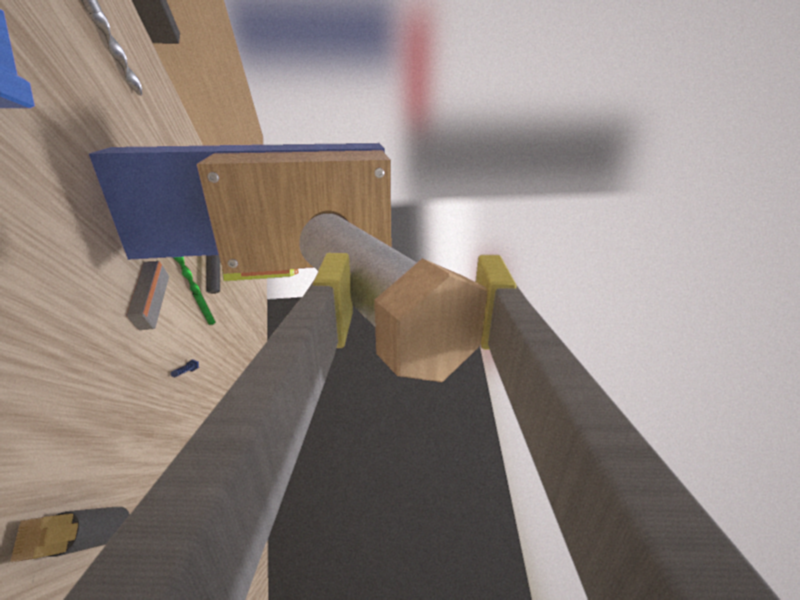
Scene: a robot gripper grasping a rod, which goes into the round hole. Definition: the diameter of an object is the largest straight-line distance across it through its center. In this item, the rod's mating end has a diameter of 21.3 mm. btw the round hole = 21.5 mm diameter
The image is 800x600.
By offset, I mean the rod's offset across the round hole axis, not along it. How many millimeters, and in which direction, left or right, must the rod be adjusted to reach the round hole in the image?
1 mm, right
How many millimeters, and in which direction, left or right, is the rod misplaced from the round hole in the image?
1 mm, left
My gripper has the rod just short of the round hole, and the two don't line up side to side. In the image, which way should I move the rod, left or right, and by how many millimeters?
Right, 1 mm
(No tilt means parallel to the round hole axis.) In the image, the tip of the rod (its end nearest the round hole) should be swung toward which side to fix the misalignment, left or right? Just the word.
right
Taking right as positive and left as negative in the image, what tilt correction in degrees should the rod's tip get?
22°
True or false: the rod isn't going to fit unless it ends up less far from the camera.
False
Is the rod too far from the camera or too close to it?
Too close to the camera, by 10 mm.
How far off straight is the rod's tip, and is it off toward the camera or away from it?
3°, away from the camera
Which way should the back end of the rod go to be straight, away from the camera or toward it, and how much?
Away from the camera, 3 degrees.
